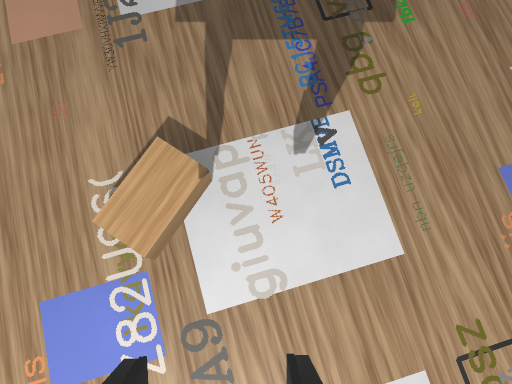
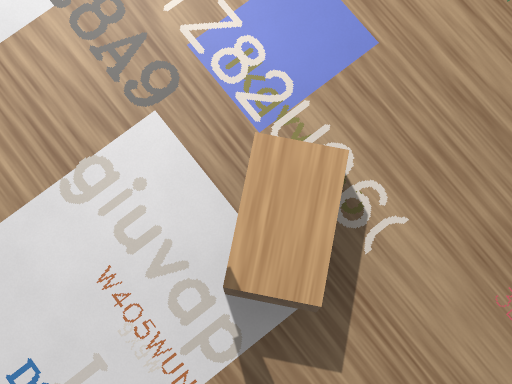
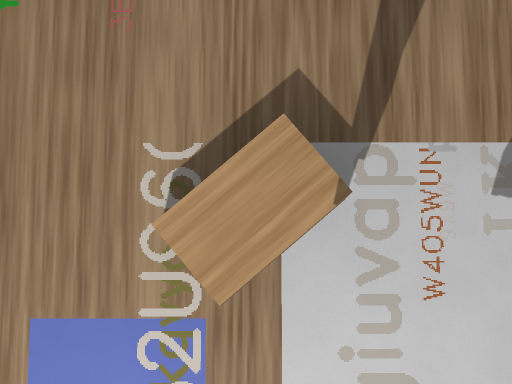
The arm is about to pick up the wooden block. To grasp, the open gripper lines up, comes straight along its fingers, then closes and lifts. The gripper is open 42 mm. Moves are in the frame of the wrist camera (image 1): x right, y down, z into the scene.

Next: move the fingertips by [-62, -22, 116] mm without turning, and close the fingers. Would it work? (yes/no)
no
